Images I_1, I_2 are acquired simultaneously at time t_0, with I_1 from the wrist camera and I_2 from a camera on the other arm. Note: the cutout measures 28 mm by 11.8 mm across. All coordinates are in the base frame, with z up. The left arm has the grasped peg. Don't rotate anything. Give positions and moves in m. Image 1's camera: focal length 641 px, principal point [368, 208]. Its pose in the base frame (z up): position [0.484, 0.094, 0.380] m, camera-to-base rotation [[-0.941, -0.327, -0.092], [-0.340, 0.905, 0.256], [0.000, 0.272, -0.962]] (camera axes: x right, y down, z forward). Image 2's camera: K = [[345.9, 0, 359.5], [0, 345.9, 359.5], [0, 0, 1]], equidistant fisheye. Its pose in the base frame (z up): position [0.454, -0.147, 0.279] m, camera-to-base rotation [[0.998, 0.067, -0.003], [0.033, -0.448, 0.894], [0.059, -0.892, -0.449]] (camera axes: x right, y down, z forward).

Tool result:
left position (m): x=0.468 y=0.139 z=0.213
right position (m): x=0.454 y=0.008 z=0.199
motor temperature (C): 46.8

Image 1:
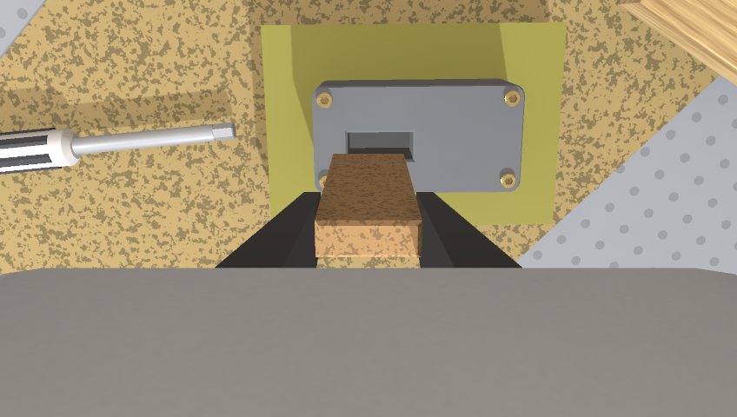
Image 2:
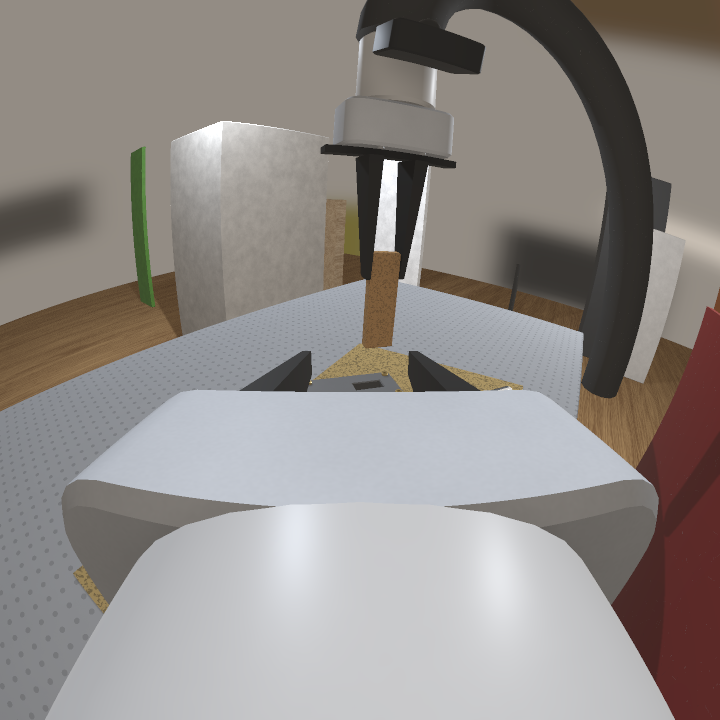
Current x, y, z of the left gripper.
x=0.468 y=0.139 z=0.213
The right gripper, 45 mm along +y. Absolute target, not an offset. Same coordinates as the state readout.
x=0.454 y=0.053 z=0.199
